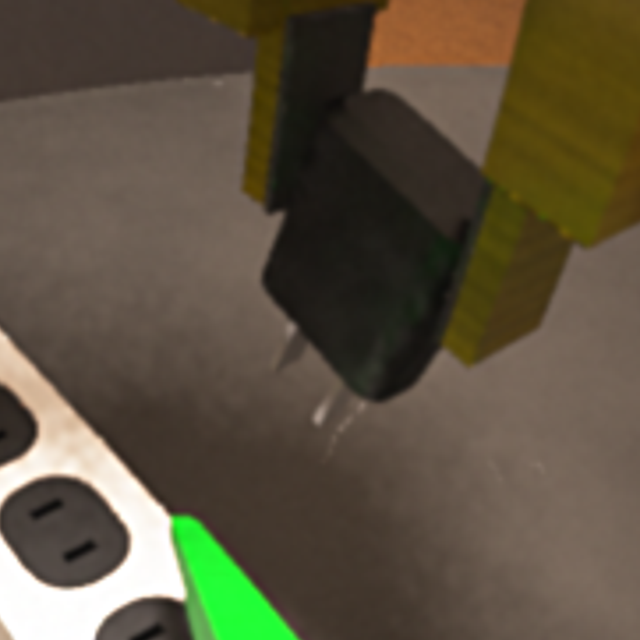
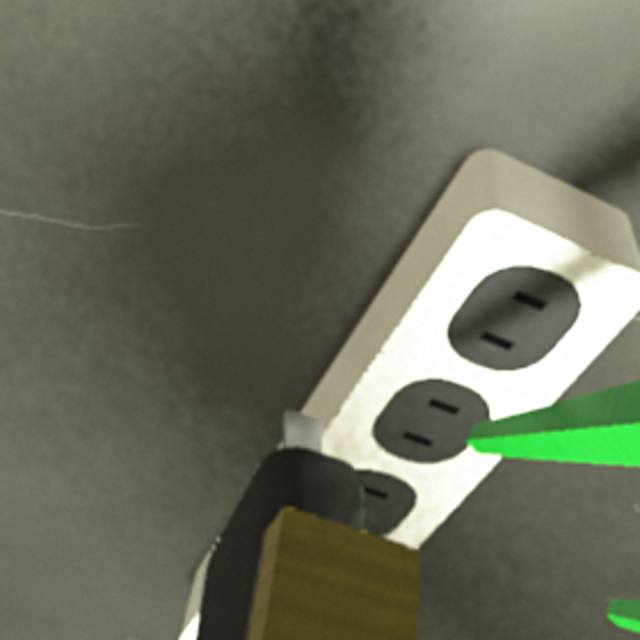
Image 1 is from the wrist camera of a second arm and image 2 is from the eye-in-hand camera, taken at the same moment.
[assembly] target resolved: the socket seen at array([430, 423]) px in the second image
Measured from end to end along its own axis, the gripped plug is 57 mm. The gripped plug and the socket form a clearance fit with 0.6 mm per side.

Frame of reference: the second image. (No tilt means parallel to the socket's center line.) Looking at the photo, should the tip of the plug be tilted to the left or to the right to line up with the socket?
To the right.
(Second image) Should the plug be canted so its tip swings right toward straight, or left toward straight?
Right
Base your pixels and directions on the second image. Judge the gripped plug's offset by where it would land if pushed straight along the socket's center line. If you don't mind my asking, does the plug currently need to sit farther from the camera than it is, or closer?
farther
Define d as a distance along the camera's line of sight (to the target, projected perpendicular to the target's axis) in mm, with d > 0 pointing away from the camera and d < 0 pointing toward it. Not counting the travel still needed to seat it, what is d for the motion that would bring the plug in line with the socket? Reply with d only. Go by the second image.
34.3
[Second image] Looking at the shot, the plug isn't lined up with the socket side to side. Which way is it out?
Left
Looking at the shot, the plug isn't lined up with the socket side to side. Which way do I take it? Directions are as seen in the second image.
Right
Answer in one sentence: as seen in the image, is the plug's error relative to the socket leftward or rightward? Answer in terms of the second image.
Its error is leftward.
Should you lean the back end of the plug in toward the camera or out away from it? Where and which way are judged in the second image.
away
